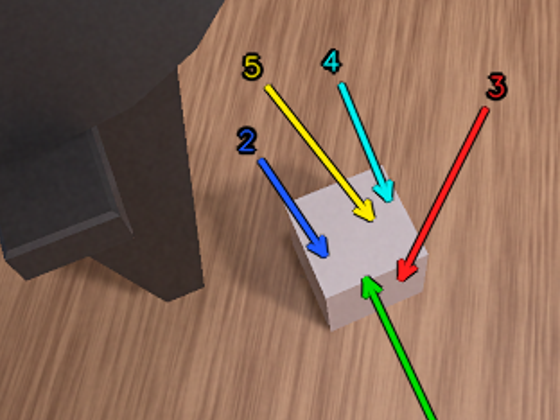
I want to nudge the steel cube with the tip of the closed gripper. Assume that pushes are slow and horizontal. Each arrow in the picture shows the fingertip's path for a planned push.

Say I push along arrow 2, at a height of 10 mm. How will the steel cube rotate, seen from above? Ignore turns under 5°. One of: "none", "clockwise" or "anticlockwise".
anticlockwise
